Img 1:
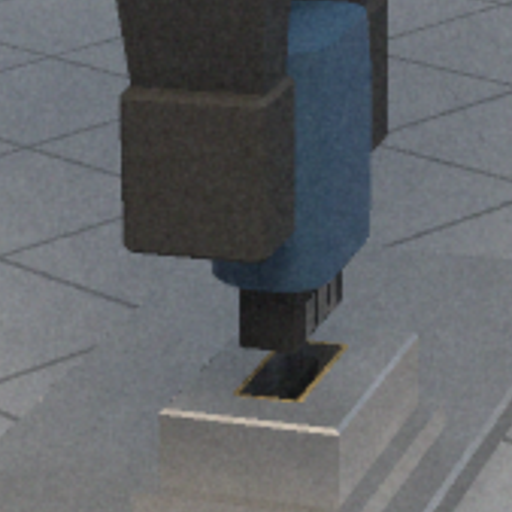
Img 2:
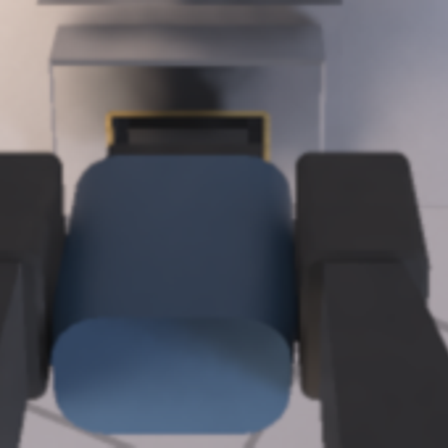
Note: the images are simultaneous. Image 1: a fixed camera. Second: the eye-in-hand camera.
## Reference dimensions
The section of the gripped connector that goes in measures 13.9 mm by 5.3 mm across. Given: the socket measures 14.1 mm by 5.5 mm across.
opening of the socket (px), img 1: [291, 369]
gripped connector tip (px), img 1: [291, 324]
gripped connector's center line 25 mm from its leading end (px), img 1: [291, 57]
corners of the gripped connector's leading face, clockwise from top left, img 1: [287, 296], [342, 301], [296, 354], [239, 348]
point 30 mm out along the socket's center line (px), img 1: [291, 50]
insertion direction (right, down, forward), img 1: [0.08, 0.92, 0.39]
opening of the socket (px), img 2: [188, 141]
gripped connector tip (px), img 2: [186, 167]
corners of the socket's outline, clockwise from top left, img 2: [111, 115], [264, 115], [264, 167], [112, 167]
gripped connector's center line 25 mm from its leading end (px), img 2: [173, 350]
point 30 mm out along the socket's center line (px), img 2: [174, 355]
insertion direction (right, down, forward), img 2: [0.00, -0.32, 0.95]
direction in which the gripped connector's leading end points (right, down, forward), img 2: [0.00, -0.32, 0.95]
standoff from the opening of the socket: 4.4 mm
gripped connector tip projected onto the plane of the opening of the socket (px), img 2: [187, 141]
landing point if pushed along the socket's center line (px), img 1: [291, 369]
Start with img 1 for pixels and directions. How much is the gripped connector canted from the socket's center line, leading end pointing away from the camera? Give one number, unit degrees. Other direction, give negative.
0
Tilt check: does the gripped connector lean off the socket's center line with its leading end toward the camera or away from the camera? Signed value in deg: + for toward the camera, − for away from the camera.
0
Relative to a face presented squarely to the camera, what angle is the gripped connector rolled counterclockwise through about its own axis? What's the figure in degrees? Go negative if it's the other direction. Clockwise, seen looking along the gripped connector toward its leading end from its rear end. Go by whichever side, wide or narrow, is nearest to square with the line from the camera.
-18
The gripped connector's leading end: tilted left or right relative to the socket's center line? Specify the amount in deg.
0 degrees
